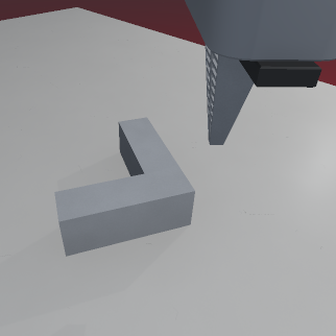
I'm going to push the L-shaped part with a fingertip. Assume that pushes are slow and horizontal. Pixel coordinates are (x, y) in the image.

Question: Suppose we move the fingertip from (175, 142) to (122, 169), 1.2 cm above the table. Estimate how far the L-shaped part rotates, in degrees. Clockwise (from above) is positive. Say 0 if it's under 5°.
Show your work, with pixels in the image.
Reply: In the image, it goes mostly left.
The center of mass is at (135, 183).
The push's line passes above the center of mass.
Pushing left, above the center of mass, turns it counterclockwise.
Answer: -24
